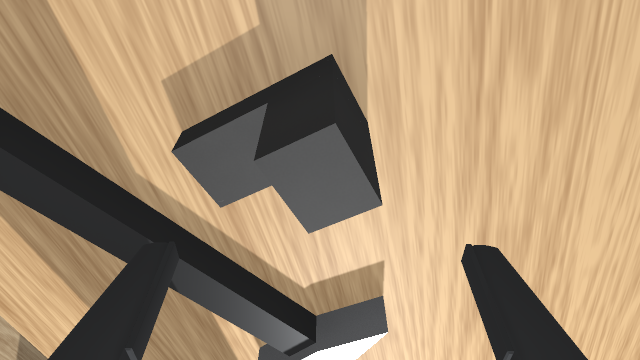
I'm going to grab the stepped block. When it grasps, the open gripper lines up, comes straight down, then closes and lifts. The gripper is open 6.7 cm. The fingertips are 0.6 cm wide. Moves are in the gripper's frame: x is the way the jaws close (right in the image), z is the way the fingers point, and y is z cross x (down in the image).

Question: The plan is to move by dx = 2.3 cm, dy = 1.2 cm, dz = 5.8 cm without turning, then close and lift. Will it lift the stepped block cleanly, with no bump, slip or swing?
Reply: No.

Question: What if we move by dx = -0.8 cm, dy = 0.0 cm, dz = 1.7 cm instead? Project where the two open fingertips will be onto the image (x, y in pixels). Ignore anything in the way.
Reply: (163, 203) and (414, 205)

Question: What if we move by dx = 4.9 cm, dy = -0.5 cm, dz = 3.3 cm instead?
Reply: (374, 154) and (604, 156)
